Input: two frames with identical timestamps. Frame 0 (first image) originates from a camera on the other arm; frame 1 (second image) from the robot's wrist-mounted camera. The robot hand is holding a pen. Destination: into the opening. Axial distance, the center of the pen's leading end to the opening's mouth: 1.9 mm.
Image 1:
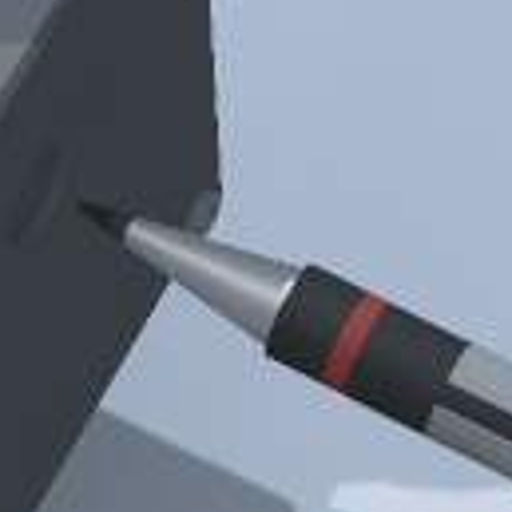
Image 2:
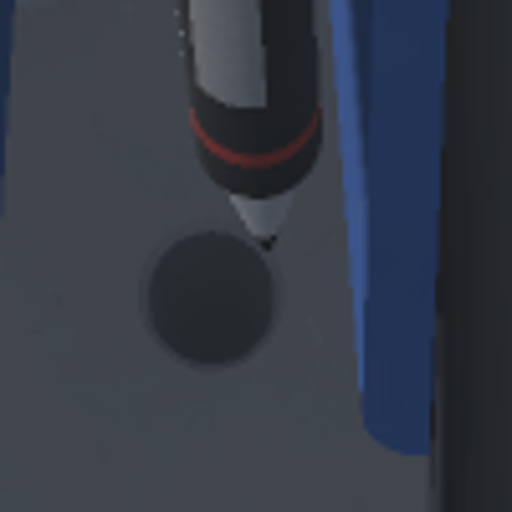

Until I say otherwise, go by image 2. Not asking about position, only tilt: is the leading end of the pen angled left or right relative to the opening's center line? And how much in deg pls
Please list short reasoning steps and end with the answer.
Leading end at [266, 245]
30 mm back along its center line: [250, 52]
If it were straight, that would be at [251, 43]
The difference has a component of 1.2 px left
At about 17.43 px/mm, that's 1.2 / 17.43 = 0.1 mm
Its back end leans asin(0.1 / 30) = 0° that way
Final answer: 0 degrees

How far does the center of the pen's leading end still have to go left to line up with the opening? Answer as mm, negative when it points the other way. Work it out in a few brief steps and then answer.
Leading end at [266, 245], opening at [211, 293]
Gap along the axis ≈ 1.9 mm
Pushed straight in, it lands at [267, 256]
Its miss has a component of 60.0 px right
Scale that way ≈ 15.44 px/mm
Offset = 60.0 / 15.44 = 3.9 mm
Final answer: 3.9

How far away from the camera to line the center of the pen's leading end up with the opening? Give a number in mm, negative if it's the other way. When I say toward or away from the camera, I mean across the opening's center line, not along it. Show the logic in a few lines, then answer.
Image 2: leading end at [266, 245], opening at [211, 293]
Image 1: leading end at [79, 205], opening at [38, 197]
Let g be the gap along the axis, d the offset away from image 2's camera, and s the offset to the right in image 2
s ≈ 3.9 mm
In image 2 it looks 2.3 mm out along the axis: 0.34 g + 0.94 d - 0.03 s = 2.3
In image 1 it looks 3.1 mm out along the axis: 0.96 g + 0.08 d + 0.28 s = 3.1
Solving: g = 1.9 mm, d = 1.9 mm
Final answer: -1.9

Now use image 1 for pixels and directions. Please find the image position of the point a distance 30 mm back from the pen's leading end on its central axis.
[428, 379]

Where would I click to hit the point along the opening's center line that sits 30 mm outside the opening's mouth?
[397, 369]

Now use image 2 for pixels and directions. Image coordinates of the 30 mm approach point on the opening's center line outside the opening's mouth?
[188, 96]

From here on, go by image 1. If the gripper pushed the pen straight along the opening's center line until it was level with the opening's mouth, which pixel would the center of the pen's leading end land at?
[57, 194]

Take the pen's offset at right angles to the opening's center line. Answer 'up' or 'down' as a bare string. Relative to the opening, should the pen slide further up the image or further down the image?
down

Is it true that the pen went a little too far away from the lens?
Yes

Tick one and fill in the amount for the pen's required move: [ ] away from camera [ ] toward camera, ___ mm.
Toward camera, 4.3 mm
